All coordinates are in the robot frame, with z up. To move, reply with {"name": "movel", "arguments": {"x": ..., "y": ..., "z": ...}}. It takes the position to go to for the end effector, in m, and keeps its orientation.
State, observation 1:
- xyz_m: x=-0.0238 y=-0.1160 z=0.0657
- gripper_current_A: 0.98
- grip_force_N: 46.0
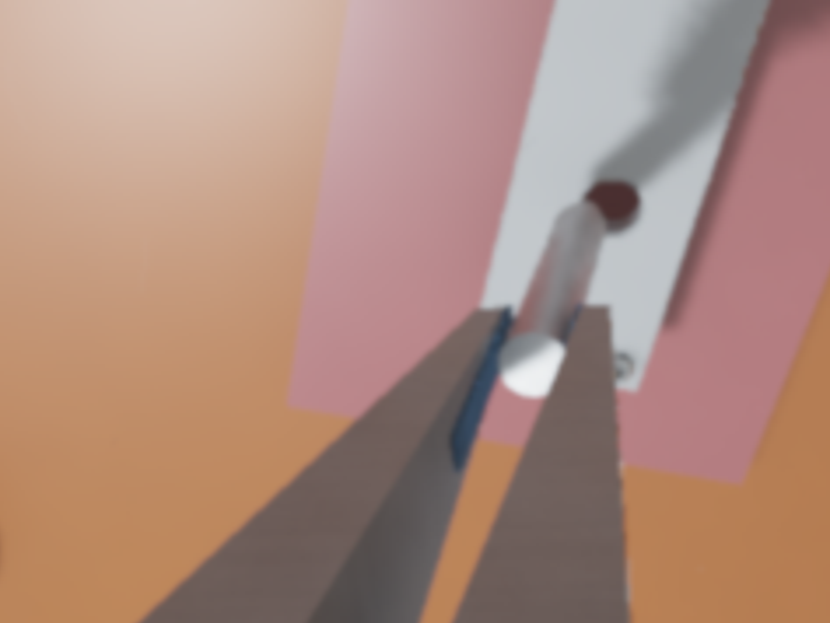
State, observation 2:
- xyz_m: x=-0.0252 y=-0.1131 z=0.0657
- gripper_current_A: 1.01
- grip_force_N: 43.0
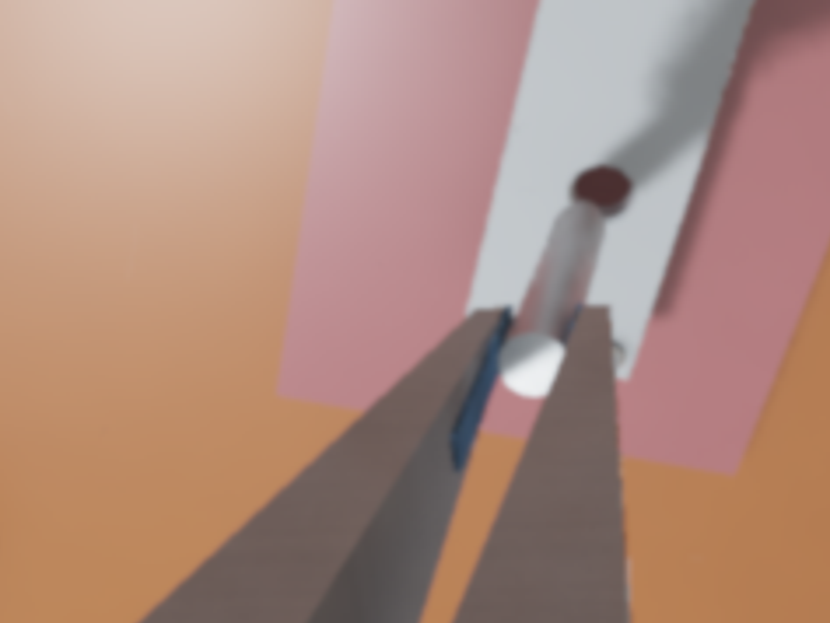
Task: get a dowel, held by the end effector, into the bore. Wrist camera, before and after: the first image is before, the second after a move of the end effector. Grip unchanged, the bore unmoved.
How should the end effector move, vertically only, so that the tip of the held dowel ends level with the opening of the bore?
{"name": "movel", "arguments": {"x": -0.0252, "y": -0.1131, "z": 0.0596}}
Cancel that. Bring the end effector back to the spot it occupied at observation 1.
{"name": "movel", "arguments": {"x": -0.0238, "y": -0.1160, "z": 0.0657}}
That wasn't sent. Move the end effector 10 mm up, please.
{"name": "movel", "arguments": {"x": -0.0252, "y": -0.1131, "z": 0.0757}}
